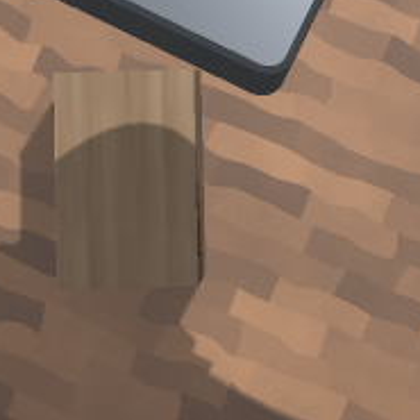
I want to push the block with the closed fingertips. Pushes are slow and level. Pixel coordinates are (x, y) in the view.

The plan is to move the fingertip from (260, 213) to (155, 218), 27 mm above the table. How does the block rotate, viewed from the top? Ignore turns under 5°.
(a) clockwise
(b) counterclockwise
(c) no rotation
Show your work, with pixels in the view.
In the view, it goes mostly left.
The center of mass is at (131, 175).
The push's line passes below the center of mass.
Pushing left, below the center of mass, turns it clockwise.
Answer: a
